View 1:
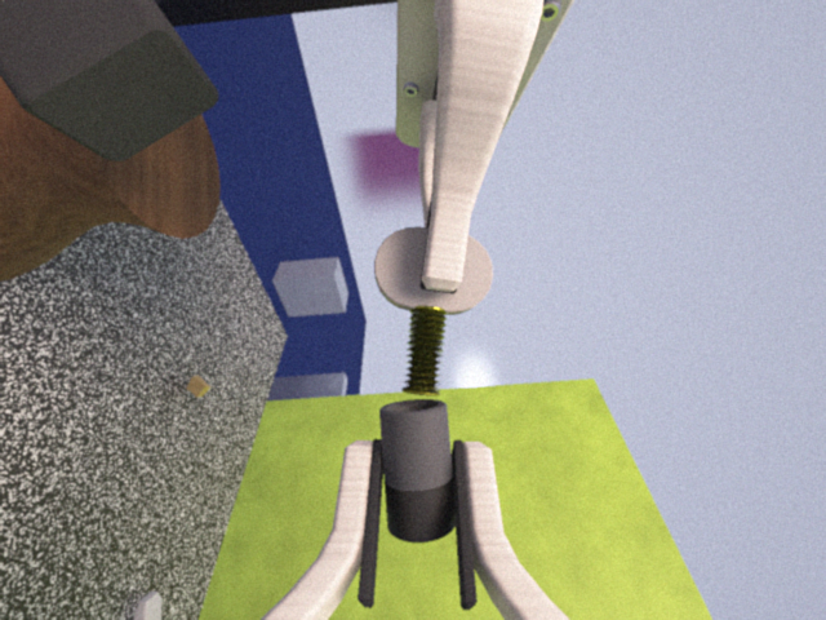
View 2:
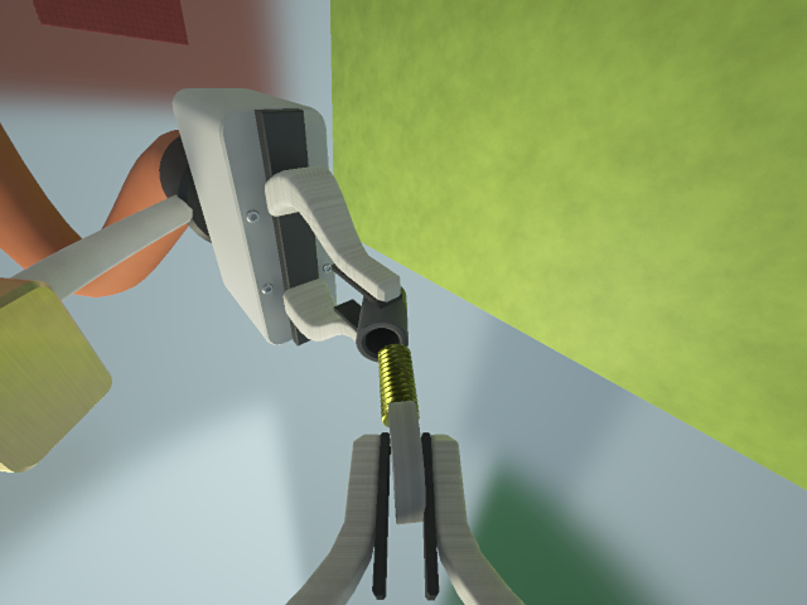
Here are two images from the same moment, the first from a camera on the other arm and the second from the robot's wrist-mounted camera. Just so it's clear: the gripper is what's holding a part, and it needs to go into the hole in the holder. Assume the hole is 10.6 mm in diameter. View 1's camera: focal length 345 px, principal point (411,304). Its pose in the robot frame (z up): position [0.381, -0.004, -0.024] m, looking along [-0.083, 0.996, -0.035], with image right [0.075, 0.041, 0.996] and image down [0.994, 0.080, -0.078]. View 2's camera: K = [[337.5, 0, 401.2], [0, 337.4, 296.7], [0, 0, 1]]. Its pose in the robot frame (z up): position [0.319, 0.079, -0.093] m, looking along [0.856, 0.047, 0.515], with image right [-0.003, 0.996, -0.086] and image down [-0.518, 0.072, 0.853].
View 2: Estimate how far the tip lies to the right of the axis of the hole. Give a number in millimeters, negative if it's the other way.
+3.8
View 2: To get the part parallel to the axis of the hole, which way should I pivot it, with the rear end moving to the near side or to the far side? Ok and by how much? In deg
near side, 11°
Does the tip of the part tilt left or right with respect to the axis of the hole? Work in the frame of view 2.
left
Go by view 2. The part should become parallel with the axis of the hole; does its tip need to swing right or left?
right
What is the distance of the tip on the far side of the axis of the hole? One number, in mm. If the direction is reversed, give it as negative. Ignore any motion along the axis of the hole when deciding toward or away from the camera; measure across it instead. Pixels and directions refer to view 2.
+2.1
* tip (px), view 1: (420,393)
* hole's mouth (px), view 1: (412,405)
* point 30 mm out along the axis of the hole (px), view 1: (403,279)
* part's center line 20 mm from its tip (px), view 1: (428,313)
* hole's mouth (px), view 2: (382,343)
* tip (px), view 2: (394,353)
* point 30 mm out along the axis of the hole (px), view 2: (376,428)
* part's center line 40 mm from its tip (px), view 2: (409,503)
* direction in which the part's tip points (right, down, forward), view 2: [-0.09, -0.66, 0.74]
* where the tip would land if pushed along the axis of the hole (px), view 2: (394,349)
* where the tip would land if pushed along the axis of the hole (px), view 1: (421,401)
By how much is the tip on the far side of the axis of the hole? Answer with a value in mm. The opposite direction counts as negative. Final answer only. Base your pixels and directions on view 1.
+3.8
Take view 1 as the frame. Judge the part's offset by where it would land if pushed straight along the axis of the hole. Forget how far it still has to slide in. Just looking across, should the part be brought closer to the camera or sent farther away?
closer
